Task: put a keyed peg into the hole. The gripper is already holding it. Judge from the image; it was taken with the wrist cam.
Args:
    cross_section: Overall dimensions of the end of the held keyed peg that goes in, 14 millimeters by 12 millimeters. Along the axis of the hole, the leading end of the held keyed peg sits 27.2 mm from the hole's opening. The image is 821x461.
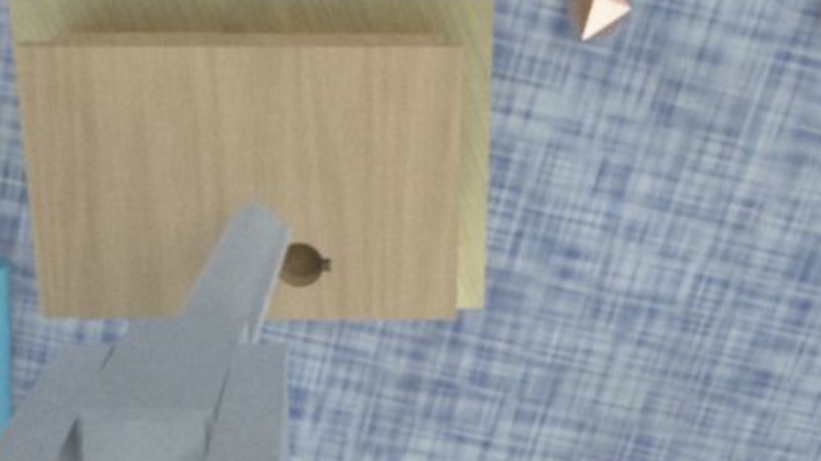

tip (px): [255, 229]
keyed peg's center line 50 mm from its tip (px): [207, 337]
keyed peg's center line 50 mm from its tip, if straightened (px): [211, 373]
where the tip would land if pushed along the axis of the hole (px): [270, 178]
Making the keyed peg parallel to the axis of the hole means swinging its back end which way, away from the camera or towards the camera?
away
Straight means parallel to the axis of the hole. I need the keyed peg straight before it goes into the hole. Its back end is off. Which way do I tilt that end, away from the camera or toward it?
Away from the camera.
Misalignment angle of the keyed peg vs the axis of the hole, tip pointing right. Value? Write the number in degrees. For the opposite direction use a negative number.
+2.2
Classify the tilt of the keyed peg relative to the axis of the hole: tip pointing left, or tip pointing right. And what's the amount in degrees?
right, 2.2 deg
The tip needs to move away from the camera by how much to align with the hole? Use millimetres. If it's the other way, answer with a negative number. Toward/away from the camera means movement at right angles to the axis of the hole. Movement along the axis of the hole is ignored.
+22
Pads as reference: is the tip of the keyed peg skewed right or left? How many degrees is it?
right, 0.8 deg
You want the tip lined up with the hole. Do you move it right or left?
right
